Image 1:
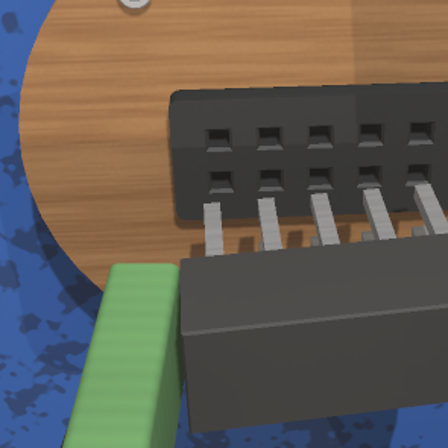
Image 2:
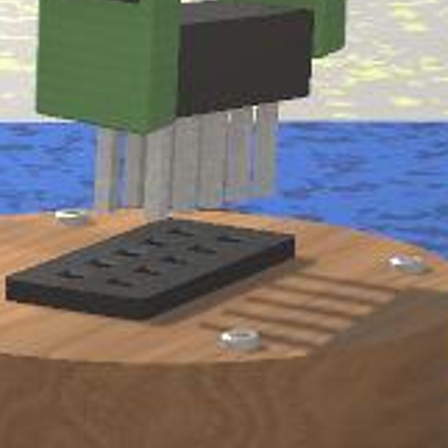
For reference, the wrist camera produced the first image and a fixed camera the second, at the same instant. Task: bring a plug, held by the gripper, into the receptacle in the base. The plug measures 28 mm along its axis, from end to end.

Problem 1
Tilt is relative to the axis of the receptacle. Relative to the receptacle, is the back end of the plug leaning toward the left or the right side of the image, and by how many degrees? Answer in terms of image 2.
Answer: Toward the right side, 2 degrees
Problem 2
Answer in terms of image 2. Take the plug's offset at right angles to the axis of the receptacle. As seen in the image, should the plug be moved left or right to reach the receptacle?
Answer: Left
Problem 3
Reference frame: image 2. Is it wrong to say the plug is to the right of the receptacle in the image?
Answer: No
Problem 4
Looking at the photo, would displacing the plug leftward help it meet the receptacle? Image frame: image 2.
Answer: Yes
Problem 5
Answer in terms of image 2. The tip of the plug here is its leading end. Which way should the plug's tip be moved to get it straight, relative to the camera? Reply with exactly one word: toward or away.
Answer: away
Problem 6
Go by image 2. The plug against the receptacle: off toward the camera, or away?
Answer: toward the camera
